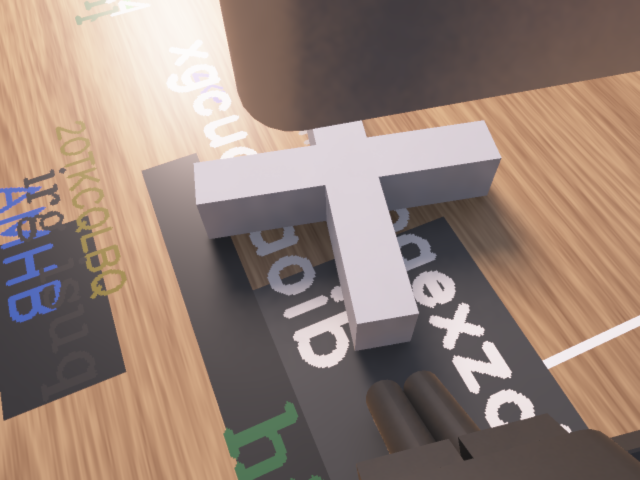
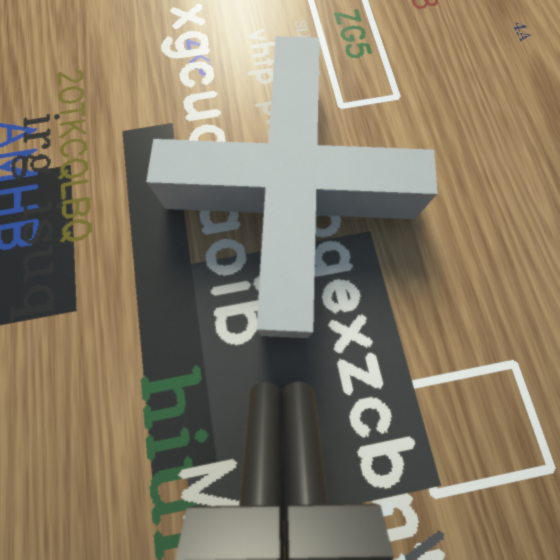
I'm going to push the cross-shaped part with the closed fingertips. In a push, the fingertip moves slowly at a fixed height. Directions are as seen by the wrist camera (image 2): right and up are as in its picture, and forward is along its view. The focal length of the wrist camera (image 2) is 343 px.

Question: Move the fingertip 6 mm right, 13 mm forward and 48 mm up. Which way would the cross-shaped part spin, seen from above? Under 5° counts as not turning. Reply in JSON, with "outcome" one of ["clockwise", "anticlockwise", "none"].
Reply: {"outcome": "none"}

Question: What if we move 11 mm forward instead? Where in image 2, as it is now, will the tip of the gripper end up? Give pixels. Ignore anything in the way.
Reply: (281, 382)

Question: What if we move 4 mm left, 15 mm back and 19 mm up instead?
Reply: (268, 347)

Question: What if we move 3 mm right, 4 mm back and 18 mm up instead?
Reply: (290, 345)
